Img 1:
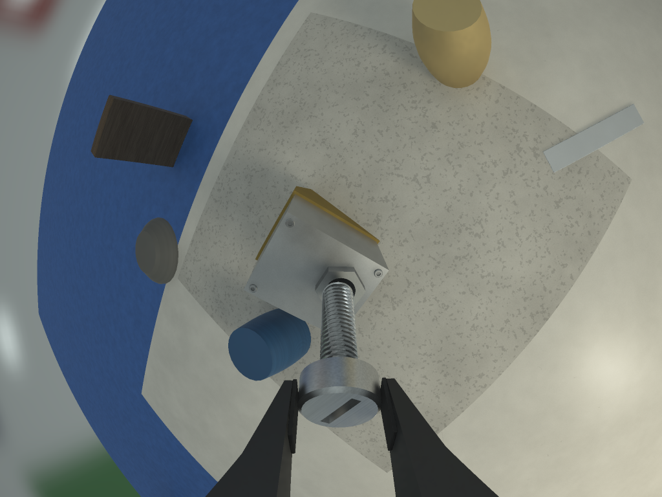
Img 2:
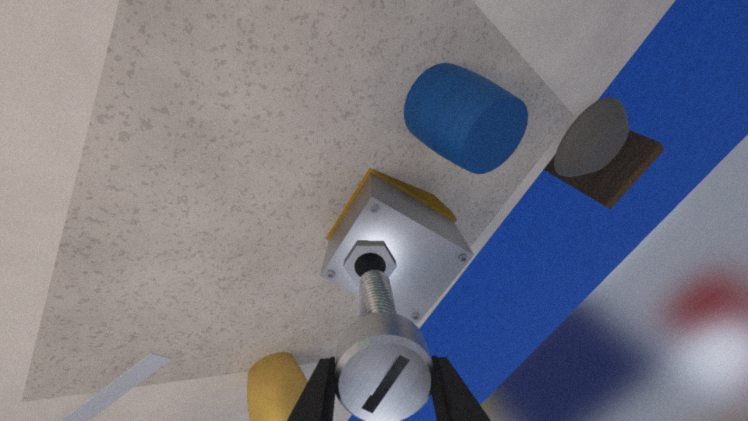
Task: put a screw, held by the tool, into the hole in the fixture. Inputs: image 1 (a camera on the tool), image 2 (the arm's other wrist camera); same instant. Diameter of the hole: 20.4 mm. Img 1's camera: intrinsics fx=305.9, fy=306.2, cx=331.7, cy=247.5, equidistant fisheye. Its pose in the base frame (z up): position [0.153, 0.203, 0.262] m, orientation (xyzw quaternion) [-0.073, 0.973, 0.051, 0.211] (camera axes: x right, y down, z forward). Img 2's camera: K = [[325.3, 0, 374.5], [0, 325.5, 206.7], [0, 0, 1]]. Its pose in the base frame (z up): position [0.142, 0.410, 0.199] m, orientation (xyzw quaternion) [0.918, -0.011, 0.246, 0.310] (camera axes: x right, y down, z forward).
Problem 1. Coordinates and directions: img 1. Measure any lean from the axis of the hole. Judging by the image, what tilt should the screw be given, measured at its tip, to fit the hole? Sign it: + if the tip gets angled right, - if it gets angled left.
-2°
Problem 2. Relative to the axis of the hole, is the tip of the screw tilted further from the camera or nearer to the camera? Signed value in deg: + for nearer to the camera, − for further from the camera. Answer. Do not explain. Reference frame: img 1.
9
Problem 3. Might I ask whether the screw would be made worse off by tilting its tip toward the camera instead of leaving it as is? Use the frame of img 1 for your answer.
Yes
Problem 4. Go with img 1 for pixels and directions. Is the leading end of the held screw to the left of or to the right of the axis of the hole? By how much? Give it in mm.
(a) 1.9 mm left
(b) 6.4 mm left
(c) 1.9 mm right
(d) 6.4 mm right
a
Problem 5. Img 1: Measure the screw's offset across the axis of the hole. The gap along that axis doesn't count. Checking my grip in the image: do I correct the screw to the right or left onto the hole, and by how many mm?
Right, 1.9 mm
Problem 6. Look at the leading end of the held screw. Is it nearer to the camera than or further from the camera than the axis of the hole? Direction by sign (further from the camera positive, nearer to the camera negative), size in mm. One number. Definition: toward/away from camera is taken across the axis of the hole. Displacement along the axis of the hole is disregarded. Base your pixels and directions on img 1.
-5.4
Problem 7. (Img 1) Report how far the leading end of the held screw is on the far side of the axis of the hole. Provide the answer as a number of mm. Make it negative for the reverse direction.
-5.4
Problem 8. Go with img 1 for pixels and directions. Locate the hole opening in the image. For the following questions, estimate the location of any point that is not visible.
x=340, y=291
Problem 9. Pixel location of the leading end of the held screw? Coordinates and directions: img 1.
x=337, y=293
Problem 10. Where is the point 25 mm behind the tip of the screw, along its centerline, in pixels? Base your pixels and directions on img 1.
x=338, y=320
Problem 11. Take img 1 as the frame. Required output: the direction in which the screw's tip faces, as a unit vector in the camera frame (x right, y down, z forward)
[0.00, -0.52, 0.85]
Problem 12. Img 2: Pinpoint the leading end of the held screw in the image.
x=374, y=283
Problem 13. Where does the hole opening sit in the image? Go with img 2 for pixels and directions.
x=370, y=266
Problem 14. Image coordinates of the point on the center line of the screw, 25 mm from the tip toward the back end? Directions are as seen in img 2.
x=376, y=304
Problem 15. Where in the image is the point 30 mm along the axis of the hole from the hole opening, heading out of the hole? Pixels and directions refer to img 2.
x=370, y=295
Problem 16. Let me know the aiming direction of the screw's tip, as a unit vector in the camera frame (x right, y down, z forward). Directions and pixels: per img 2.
[-0.05, -0.21, 0.98]
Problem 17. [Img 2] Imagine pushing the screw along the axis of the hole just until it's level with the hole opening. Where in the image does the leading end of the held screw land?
x=373, y=273
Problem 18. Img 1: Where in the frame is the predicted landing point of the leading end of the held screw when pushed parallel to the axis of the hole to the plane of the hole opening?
x=337, y=284
